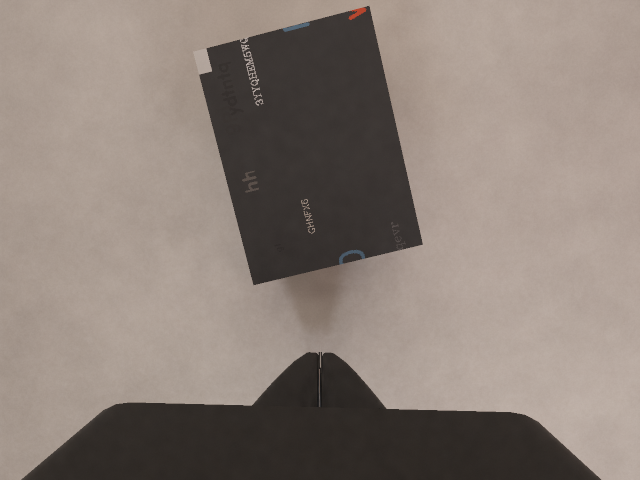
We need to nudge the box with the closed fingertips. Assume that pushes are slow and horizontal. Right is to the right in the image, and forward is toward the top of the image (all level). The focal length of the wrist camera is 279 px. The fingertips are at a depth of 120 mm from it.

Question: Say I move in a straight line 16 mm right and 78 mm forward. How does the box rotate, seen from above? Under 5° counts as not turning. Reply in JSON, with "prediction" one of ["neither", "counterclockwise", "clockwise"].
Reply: {"prediction": "counterclockwise"}
